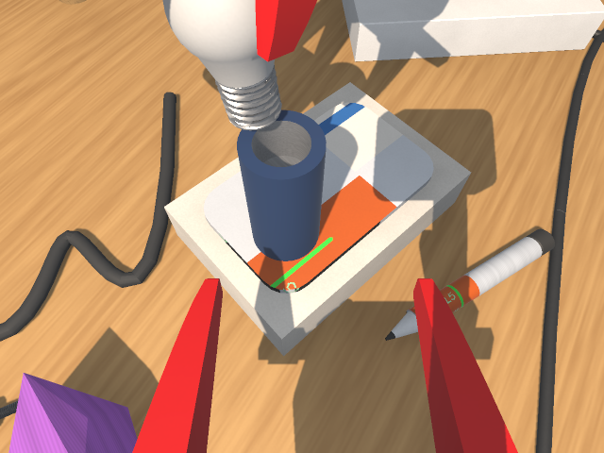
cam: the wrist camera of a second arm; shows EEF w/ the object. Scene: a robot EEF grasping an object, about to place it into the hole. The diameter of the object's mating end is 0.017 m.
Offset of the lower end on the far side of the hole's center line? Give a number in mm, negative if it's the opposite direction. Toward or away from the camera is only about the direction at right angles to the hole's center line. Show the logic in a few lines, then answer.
Lower end at (254, 110), hole at (281, 143)
Gap along the axis ≈ 3.2 mm
Pushed straight in, it lands at (255, 118)
Its miss has a component of 26.4 px further from the camera
Scale that way ≈ 2.53 px/mm
Offset = 26.4 / 2.53 = 10.4 mm
Final answer: 10.4

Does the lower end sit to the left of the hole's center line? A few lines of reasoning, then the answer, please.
Lower end at (254, 110), hole at (281, 143)
Gap along the axis ≈ 3.2 mm
Pushed straight in, it lands at (255, 118)
Its miss has a component of 23.7 px to the left
Scale that way ≈ 3.33 px/mm
Offset = 23.7 / 3.33 = 7.1 mm
Final answer: yes

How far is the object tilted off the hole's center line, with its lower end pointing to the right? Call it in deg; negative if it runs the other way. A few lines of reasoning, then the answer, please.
Lower end at (254, 110)
30 mm back along its center line: (231, 21)
If it were straight, that would be at (244, 22)
The difference has a component of 13.0 px to the left
At about 4.14 px/mm, that's 13.0 / 4.14 = 3.1 mm
Its tail end leans asin(3.1 / 30) = 6° that way, so its lower end points to the right
Final answer: 6

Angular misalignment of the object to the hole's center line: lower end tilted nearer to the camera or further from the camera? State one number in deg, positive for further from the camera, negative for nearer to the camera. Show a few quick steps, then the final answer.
If it were straight, the object would be seen about 44° from end-on
It's seen about 46° from end-on
Its tail end leans 46 - 44 = 2° further from the camera, so its lower end points nearer to the camera
Final answer: -2
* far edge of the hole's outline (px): (279, 120)
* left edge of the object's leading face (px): (229, 114)
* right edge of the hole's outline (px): (311, 140)
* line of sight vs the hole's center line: 40°
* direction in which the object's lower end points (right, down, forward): [0.10, 0.50, 0.86]
